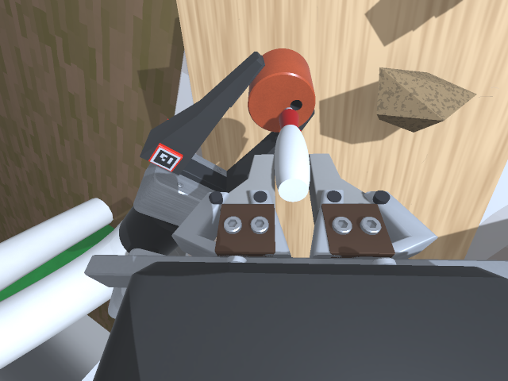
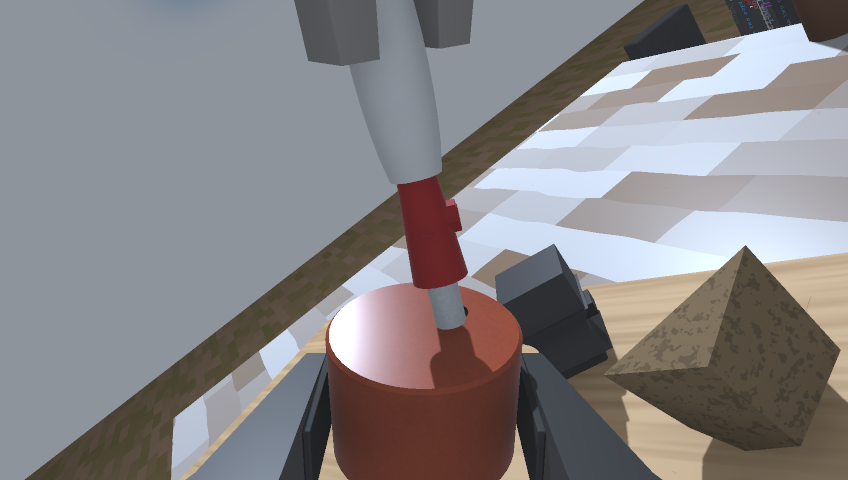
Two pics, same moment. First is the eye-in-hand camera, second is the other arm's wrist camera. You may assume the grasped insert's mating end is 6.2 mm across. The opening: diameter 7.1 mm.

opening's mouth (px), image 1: (296, 105)
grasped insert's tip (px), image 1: (288, 112)
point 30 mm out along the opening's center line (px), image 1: (300, 140)
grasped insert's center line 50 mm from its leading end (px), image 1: (290, 153)
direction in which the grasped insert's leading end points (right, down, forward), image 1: [0.10, -0.62, 0.78]
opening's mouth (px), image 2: (451, 311)
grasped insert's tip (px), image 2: (451, 322)
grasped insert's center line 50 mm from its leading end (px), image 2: (391, 75)
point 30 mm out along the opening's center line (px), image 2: (454, 177)
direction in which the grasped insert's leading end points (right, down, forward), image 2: [0.23, 0.93, 0.27]
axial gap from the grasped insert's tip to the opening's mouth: 1.0 mm
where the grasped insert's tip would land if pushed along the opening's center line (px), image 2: (451, 326)
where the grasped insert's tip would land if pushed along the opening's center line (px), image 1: (288, 111)
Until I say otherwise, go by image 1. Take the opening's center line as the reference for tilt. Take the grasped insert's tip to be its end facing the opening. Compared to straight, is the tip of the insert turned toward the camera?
No
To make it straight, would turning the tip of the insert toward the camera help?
Yes
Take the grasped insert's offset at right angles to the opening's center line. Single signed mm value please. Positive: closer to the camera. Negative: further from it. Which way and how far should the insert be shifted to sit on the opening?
3.3
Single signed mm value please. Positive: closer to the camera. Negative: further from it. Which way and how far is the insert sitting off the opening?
-3.3
